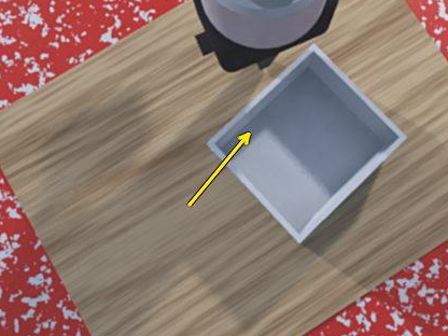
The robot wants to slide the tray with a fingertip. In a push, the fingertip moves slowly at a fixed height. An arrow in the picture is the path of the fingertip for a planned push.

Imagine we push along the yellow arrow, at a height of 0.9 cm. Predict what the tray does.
It slides, and turns clockwise by about 25° (seen from above).
